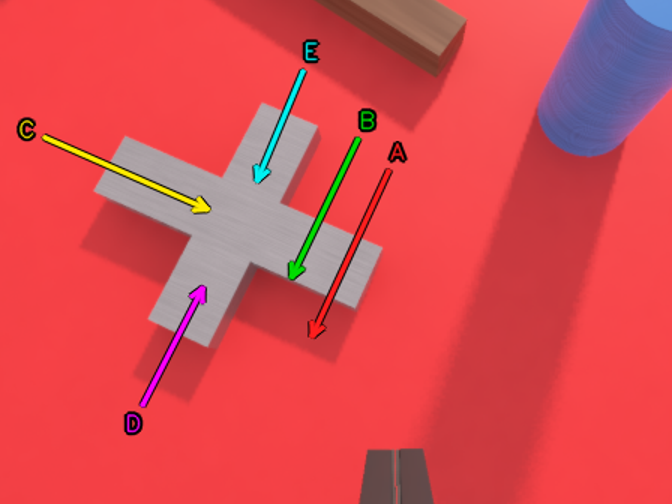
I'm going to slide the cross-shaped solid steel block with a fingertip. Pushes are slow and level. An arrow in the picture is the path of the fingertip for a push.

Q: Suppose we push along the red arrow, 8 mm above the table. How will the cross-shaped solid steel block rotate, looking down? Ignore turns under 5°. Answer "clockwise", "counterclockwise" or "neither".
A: clockwise
